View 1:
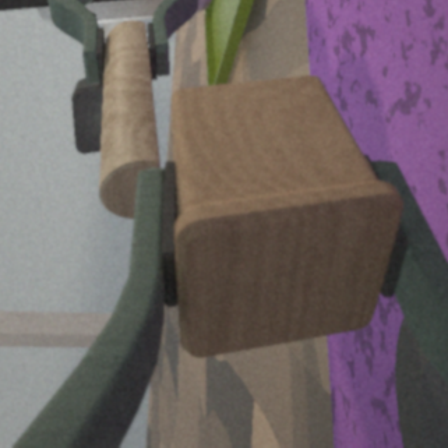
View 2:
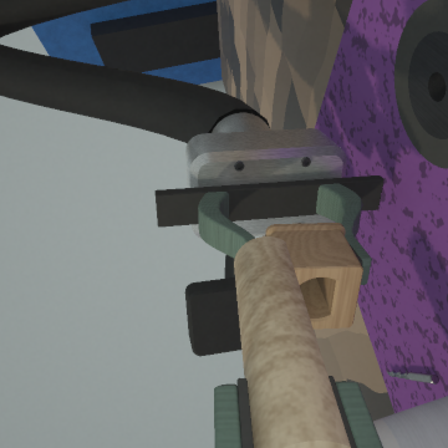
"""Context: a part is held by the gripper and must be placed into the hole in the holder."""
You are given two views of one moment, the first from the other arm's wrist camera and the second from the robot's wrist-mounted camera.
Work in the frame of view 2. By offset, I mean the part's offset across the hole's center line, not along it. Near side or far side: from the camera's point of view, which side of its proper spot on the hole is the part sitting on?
Near side

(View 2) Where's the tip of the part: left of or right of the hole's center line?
Left

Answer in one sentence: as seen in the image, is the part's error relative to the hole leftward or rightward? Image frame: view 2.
Its error is leftward.

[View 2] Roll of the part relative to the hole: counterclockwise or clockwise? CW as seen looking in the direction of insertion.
Clockwise

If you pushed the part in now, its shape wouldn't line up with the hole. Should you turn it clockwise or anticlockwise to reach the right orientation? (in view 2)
Turn it anticlockwise.

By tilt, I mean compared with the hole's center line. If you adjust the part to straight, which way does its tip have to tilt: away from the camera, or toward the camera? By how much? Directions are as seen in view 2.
Toward the camera, 2 degrees

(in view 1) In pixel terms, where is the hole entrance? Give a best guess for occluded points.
(244, 137)

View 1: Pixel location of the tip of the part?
(139, 192)

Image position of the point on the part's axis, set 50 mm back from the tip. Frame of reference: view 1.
(133, 61)

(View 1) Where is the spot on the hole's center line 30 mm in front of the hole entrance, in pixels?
(217, 44)

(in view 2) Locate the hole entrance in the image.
(318, 300)

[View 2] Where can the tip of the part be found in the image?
(264, 261)

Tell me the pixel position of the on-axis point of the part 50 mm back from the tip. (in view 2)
(297, 415)

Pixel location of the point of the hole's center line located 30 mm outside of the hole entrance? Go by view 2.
(346, 372)

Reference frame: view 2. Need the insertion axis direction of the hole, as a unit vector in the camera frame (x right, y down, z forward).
[-0.05, -0.44, 0.90]

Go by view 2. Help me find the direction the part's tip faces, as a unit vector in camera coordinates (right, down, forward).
[-0.03, -0.41, 0.91]

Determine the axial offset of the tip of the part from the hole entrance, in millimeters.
10 mm

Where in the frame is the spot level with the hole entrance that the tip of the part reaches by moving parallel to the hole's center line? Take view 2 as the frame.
(260, 243)

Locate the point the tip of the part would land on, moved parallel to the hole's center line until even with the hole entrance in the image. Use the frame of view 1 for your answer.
(140, 234)

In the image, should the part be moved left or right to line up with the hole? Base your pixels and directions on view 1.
Right

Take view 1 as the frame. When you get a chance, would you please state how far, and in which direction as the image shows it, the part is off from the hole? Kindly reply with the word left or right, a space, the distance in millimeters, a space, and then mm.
left 24 mm
